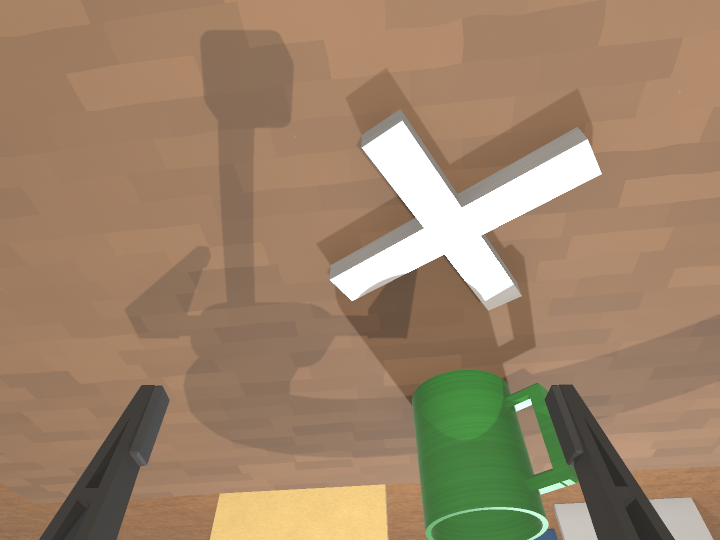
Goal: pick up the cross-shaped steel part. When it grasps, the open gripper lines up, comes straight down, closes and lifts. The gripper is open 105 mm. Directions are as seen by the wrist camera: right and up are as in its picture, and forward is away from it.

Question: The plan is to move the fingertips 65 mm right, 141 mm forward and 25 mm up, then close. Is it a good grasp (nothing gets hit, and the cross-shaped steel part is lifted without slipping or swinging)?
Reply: No.

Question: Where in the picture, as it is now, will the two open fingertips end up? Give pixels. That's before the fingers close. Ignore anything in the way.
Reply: (380, 284) and (558, 284)
